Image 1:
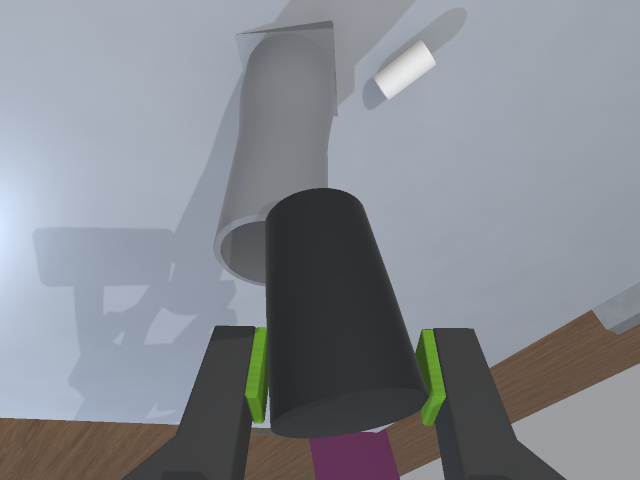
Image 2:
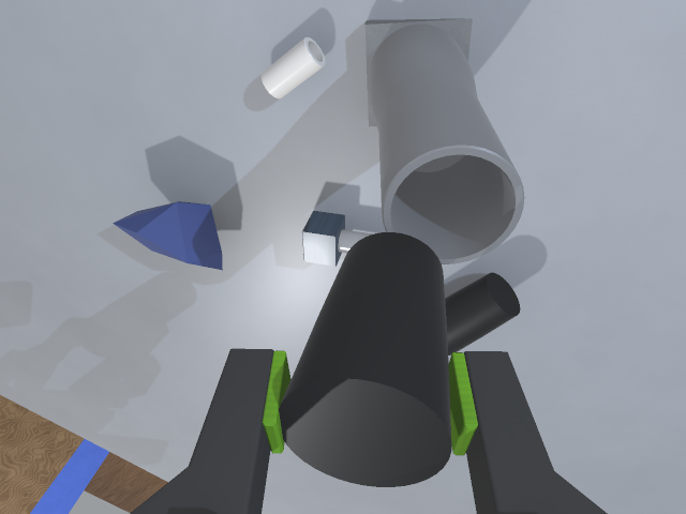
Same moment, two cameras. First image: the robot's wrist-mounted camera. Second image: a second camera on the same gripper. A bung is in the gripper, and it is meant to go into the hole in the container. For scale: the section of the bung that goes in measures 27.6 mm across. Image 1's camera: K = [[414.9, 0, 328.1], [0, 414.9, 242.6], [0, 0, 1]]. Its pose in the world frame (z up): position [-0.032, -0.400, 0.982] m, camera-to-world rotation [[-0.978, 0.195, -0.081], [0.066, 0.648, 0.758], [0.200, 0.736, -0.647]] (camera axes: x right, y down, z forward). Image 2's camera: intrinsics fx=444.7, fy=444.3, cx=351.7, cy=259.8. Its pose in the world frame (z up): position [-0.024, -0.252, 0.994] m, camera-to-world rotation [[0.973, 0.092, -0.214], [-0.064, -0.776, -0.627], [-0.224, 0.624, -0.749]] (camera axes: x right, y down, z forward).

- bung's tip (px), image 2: x=392, y=275
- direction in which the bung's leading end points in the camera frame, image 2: [0.18, -0.56, 0.81]
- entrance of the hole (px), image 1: x=271, y=255
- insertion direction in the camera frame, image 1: [-0.01, -0.76, 0.65]
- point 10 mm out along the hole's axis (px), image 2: x=458, y=237
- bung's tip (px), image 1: x=315, y=224
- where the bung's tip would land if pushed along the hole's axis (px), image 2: x=391, y=266
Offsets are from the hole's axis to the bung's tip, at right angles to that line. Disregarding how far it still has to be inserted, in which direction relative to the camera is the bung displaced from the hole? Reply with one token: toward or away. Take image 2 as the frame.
away
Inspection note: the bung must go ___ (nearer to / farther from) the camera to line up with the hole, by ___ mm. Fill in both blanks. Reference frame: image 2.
Nearer to, 13.6 mm
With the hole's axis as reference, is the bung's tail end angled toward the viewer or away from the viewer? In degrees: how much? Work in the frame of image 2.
toward, 6 degrees
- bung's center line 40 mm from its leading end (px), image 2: x=367, y=409
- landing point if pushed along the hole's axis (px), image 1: x=315, y=213
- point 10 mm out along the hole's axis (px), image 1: x=268, y=284
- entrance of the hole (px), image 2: x=452, y=211
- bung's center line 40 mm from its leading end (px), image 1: x=345, y=384
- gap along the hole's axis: 3.6 mm
